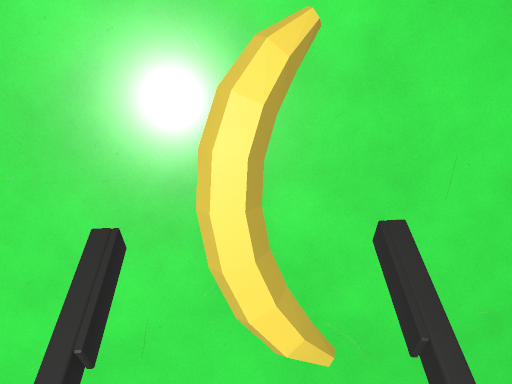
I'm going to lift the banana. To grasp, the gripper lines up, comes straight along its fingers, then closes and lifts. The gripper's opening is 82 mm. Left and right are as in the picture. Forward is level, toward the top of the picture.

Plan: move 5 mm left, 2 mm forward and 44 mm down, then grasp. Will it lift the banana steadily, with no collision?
Yes

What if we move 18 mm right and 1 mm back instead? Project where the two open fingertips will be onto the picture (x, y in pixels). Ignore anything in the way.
(180, 241) and (429, 234)

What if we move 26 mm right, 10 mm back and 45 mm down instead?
(214, 231) and (397, 226)
